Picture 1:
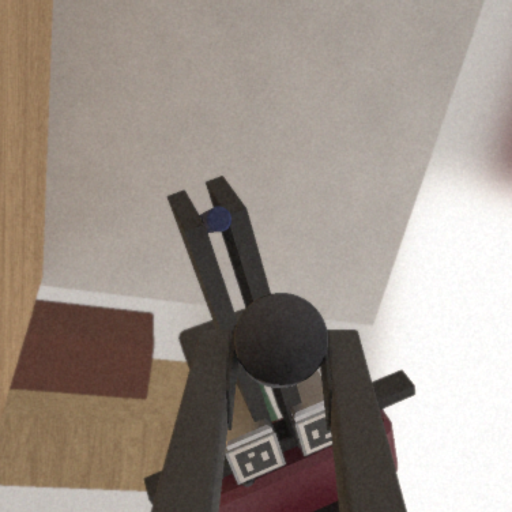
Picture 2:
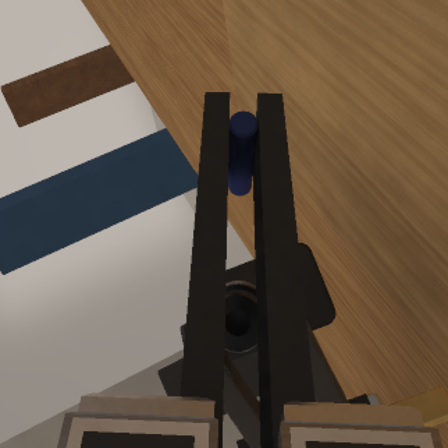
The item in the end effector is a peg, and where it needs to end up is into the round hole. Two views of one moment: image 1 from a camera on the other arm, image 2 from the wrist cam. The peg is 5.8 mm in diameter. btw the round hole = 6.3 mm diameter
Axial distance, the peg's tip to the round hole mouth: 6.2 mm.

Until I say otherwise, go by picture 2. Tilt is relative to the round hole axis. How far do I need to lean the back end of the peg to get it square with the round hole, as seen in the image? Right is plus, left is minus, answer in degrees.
-3°

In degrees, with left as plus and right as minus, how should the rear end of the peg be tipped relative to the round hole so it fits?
+3°

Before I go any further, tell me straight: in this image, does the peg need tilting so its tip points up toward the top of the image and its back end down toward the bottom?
Yes

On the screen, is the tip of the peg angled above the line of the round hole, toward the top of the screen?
No

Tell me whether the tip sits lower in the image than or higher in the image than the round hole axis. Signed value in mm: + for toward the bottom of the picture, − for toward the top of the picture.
-33.3

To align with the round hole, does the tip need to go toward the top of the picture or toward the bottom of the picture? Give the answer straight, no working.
Down
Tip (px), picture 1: (219, 219)
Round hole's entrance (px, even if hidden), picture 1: (275, 350)
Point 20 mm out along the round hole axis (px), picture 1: (272, 356)
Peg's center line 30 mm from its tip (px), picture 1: (208, 222)
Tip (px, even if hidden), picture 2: (239, 185)
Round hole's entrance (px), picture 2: (237, 323)
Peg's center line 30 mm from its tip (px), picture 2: (243, 131)
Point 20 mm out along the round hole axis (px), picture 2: (235, 335)
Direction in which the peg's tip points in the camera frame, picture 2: [0.03, 0.44, 0.90]
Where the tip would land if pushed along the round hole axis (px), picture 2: (240, 187)
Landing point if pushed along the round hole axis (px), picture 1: (217, 211)

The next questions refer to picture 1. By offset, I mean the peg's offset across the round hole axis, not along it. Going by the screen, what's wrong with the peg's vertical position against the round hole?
It's high

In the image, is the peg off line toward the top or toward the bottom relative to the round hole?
Toward the top

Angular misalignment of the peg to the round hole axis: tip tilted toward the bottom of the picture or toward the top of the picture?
Down
